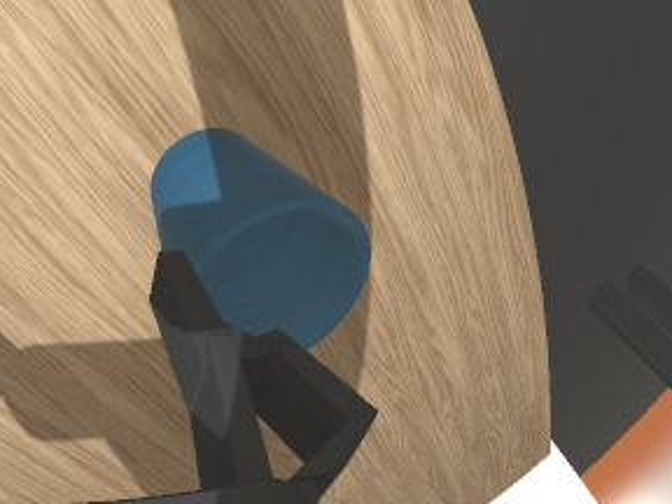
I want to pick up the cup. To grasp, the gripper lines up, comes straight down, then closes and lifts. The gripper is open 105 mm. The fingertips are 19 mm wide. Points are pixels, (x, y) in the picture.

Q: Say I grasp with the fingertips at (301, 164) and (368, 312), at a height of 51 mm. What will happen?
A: A finger hits the cup on the way in.
